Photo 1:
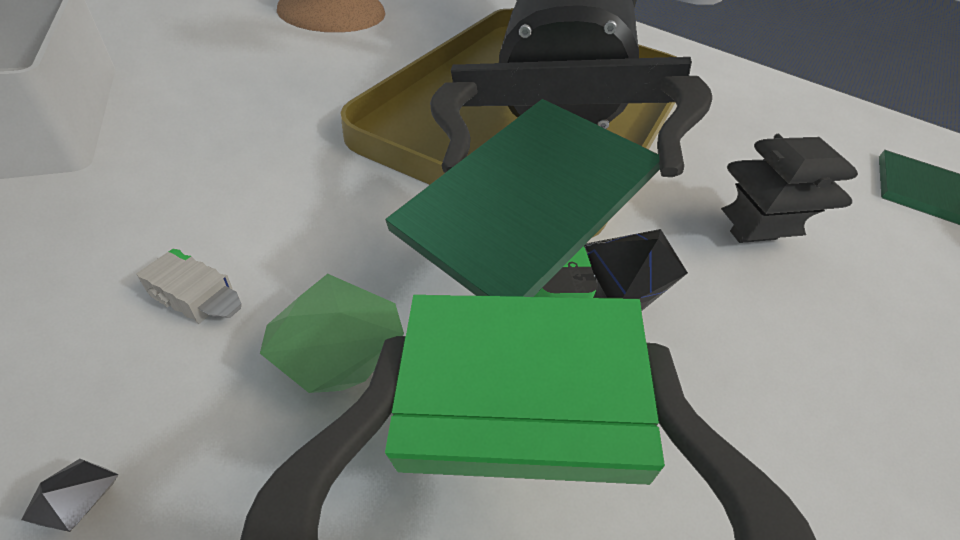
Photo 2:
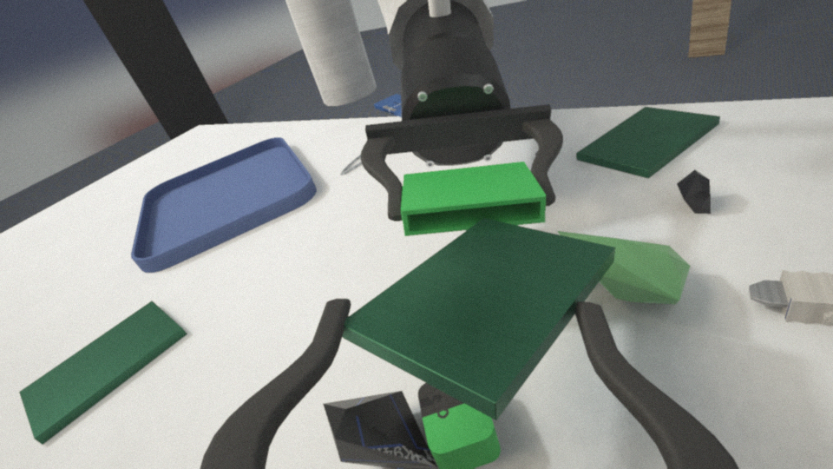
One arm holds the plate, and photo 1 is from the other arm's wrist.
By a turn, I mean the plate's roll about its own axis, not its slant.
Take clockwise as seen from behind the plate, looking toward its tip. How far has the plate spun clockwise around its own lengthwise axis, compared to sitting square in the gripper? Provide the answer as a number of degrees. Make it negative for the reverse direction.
-4

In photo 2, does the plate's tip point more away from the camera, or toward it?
away

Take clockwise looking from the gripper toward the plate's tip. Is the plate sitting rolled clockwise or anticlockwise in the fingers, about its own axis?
anticlockwise

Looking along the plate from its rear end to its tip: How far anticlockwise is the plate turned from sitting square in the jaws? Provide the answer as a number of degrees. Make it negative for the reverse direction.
+4
